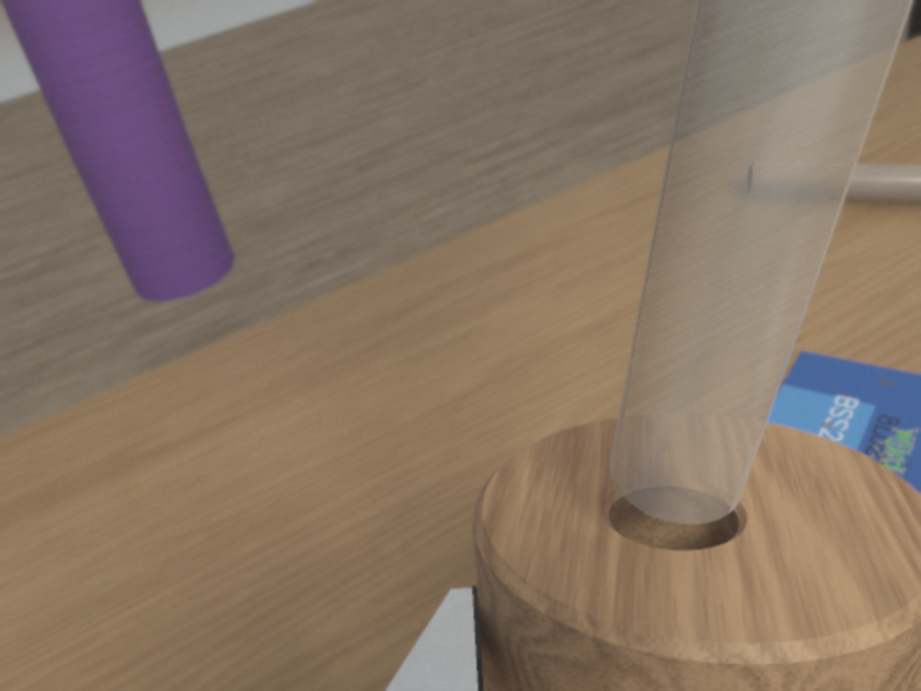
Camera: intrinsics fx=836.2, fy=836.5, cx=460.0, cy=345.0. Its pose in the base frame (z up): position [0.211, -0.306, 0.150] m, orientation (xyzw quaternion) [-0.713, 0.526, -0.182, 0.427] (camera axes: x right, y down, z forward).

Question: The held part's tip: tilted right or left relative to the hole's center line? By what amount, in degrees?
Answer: 9° left
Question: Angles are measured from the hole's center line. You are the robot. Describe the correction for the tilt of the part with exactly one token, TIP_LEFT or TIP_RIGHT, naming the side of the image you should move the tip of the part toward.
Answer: TIP_RIGHT
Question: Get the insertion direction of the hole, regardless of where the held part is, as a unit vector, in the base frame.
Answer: [-0.31, 0.00, -0.95]
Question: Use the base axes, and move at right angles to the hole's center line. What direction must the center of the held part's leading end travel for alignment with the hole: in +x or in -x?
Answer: +x
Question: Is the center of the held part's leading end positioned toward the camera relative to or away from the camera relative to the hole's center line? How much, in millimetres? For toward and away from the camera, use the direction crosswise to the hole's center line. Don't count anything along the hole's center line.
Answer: 8.5 mm toward
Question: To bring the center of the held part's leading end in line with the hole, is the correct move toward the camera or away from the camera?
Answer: Away
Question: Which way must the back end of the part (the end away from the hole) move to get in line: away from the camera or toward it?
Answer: Away from the camera
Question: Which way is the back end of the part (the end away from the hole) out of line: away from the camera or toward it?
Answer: Toward it
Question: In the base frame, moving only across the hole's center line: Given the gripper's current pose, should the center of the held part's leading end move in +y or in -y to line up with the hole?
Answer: +y
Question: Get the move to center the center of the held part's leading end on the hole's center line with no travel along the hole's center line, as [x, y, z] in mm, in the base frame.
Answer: [7.9, 1.7, -2.5]
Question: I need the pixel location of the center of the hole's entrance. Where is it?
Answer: [672, 511]
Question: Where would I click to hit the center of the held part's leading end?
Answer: [674, 477]
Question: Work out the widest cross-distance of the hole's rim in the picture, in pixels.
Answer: 131
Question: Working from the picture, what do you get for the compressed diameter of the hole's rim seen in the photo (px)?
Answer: 65
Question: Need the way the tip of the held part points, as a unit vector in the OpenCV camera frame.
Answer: [-0.02, 0.78, 0.63]
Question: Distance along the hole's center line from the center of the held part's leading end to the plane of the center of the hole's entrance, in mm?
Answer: 9.6 mm
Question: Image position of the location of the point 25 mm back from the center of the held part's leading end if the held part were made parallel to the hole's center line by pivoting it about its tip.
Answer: [678, 280]
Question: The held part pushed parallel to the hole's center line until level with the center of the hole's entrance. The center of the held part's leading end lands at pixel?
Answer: [672, 545]
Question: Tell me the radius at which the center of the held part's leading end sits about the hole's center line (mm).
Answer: 8.5
